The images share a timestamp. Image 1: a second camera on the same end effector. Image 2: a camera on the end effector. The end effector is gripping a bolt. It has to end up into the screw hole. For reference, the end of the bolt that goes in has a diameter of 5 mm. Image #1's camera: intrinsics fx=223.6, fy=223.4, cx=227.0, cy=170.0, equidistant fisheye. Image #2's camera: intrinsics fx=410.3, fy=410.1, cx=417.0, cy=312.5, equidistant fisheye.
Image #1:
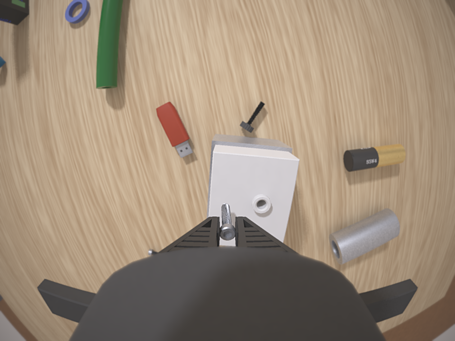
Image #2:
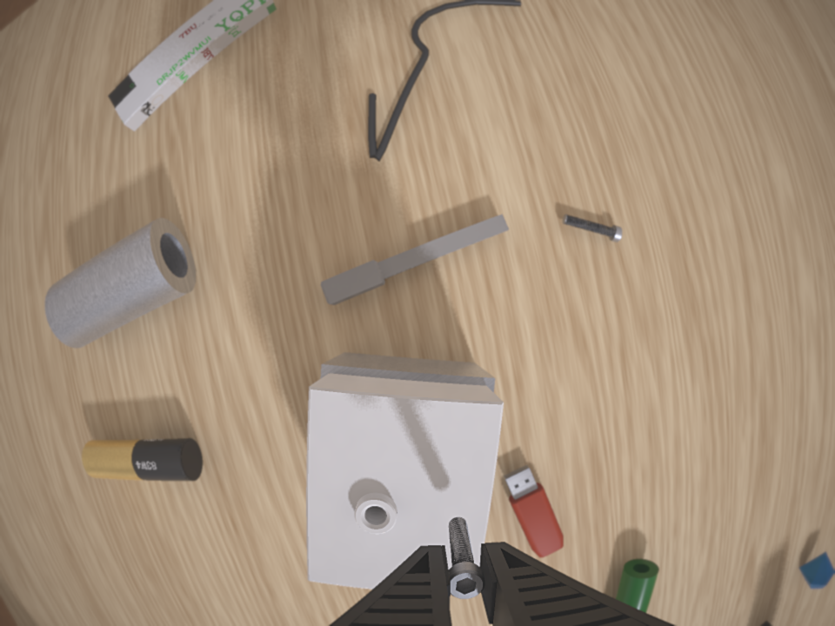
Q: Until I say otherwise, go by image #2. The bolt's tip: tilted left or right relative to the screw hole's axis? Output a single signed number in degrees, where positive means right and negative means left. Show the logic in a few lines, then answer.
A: Tip at (457, 524)
20 mm back along its center line: (463, 563)
If it were straight, that would be at (466, 566)
The difference has a component of 3.9 px left
At about 4.57 px/mm, that's 3.9 / 4.57 = 0.9 mm
Its back end leans asin(0.9 / 20) = 3° that way, so its tip points right
So: 3
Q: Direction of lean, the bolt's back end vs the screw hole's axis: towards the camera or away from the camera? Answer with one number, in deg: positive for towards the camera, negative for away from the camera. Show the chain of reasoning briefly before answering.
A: If it were straight, the bolt would be seen about 30° from end-on
It's seen about 27° from end-on
Its back end leans 30 - 27 = 3° towards the camera, so its tip points away from the camera
So: 3
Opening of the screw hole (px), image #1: (261, 205)
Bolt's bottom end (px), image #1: (225, 206)
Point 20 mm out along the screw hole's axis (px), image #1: (267, 220)
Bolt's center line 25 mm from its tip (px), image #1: (227, 230)
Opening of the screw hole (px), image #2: (375, 517)
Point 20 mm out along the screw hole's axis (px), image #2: (367, 556)
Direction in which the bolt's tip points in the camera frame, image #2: [0.03, 0.05, 1.00]
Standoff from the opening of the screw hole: 3.5 mm
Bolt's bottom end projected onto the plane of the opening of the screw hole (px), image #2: (456, 518)
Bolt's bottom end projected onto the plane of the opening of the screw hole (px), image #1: (225, 204)
